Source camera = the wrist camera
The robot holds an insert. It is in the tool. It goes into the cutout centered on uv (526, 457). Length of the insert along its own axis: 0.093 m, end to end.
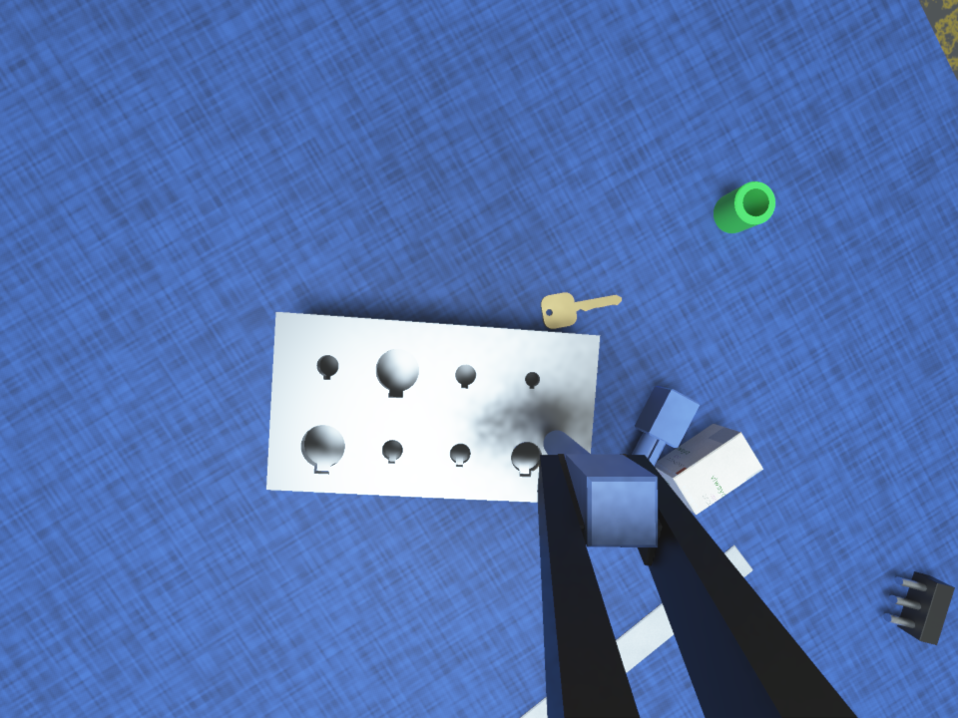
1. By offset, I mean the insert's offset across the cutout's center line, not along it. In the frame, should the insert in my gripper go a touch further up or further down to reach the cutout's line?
down
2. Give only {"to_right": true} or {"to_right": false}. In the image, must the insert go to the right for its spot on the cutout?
{"to_right": false}
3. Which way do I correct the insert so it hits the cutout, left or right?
left
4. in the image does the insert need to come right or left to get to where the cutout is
left
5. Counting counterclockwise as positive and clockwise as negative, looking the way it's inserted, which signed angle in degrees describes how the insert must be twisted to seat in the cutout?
-4°
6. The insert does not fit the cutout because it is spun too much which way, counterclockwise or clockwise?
counterclockwise
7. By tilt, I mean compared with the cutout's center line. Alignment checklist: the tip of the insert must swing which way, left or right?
left
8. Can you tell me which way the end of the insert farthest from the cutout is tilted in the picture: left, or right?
Left
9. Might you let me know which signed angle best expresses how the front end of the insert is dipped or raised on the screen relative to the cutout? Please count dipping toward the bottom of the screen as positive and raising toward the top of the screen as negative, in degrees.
+3°
